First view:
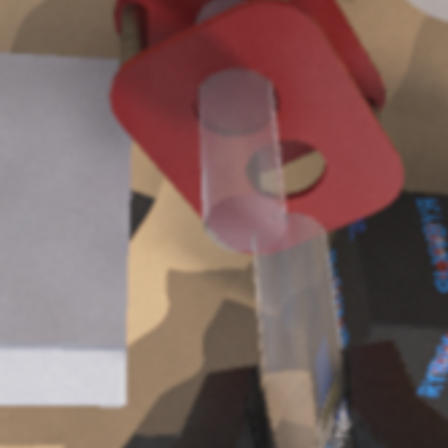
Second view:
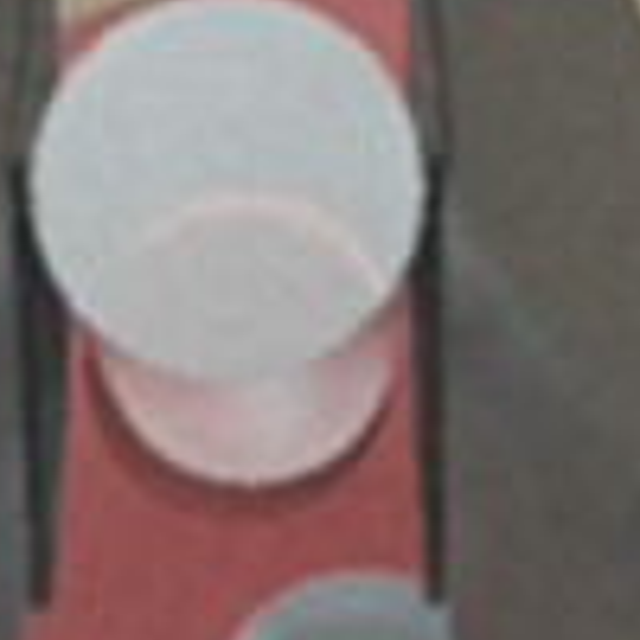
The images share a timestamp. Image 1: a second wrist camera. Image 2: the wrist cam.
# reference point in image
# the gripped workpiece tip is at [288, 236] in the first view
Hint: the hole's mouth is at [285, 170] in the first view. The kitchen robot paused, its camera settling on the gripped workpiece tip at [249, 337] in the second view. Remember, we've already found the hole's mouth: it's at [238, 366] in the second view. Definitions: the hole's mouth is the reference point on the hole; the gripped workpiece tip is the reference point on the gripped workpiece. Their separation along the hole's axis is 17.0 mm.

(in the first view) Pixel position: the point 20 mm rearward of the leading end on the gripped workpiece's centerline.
[298, 325]
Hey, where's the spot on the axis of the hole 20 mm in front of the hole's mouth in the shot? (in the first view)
[295, 249]
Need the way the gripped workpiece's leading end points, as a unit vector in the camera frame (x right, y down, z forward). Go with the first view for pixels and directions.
[-0.09, -0.74, 0.67]
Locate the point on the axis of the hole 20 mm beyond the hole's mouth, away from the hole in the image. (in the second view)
[230, 325]
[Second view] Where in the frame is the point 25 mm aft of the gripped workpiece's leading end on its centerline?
[240, 276]
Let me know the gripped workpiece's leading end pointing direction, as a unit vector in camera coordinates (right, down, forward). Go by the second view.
[0.02, 0.25, 0.97]
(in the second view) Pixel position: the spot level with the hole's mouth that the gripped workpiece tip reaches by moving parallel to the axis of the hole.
[254, 371]
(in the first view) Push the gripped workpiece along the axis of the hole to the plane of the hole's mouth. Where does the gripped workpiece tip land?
[281, 170]
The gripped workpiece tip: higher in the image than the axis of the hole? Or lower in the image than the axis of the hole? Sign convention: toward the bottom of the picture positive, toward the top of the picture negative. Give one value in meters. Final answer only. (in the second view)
0.0003
